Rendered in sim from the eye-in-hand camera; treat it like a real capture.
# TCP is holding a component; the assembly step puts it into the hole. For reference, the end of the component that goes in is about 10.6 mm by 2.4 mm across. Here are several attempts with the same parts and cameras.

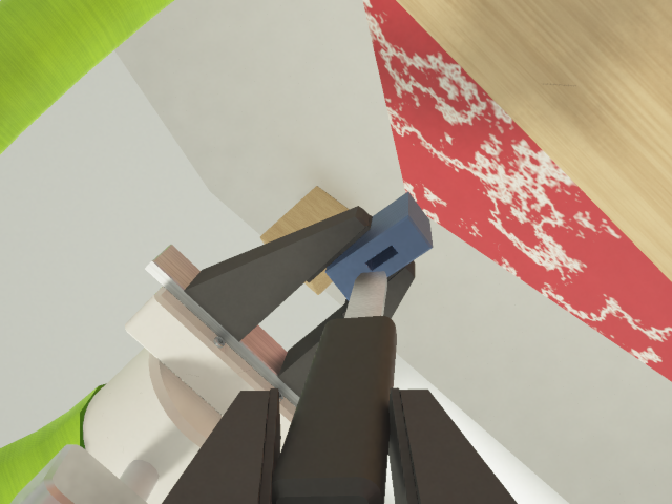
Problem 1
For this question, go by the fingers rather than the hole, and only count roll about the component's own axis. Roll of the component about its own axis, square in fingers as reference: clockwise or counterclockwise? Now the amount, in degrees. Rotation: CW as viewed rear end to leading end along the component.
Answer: 8.2 deg counterclockwise

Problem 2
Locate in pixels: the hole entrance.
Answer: [381, 258]

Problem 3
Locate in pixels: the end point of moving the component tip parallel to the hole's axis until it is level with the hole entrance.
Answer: [375, 254]

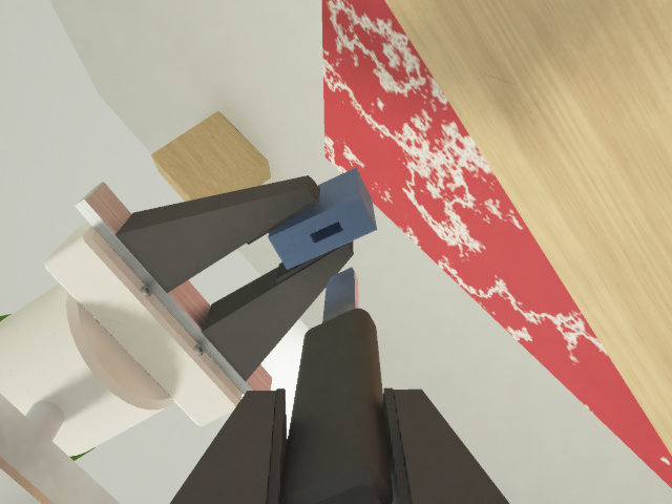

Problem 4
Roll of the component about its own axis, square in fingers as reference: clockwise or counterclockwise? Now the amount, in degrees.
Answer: 27.7 deg counterclockwise

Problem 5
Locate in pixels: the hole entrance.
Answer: [326, 232]

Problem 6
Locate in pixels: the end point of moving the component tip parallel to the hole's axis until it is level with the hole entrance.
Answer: [341, 242]

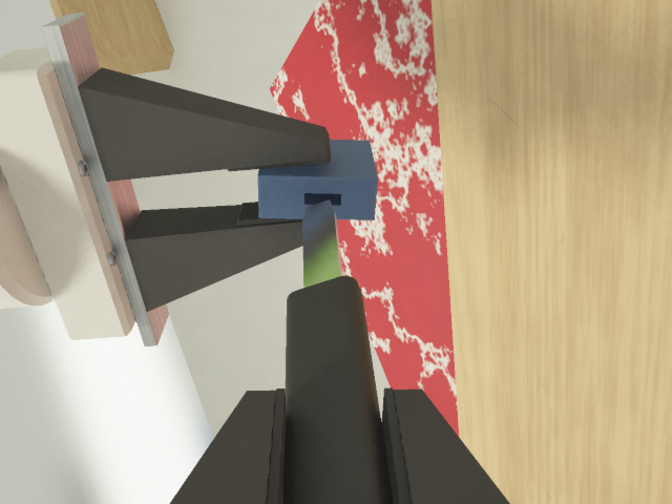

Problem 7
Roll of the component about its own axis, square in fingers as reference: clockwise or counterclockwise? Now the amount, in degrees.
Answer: 20.5 deg counterclockwise

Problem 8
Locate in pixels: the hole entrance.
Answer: [322, 199]

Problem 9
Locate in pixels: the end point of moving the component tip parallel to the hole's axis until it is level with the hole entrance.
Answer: [318, 201]
